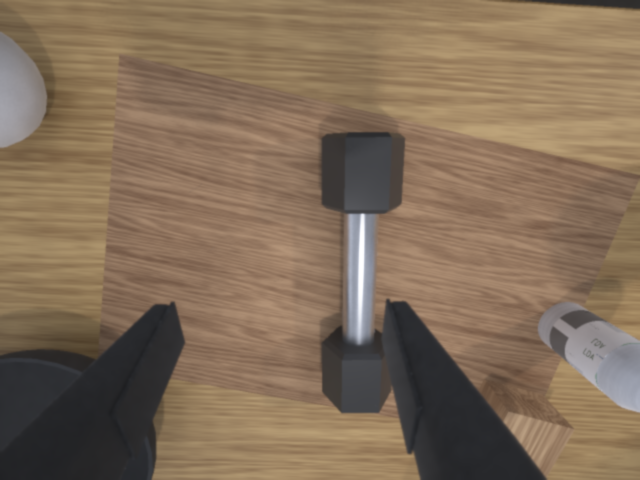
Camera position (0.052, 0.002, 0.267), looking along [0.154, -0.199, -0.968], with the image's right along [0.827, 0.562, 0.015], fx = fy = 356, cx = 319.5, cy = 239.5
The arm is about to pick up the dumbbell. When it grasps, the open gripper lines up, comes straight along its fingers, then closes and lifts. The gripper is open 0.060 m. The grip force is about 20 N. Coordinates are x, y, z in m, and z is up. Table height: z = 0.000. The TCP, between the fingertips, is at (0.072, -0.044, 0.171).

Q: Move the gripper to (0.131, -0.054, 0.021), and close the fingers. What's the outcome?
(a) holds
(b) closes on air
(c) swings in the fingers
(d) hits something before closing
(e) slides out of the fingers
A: a

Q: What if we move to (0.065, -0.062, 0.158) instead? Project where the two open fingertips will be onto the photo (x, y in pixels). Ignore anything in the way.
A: (149, 334) and (327, 331)

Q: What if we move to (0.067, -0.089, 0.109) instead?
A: (174, 325) and (297, 323)

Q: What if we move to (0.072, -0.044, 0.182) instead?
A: (166, 341) and (390, 337)

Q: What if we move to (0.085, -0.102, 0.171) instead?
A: (130, 472) and (311, 468)

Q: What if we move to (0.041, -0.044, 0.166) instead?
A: (93, 260) and (295, 257)

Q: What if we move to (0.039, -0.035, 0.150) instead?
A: (128, 220) and (308, 218)

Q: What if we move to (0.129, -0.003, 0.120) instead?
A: (383, 261) and (520, 259)
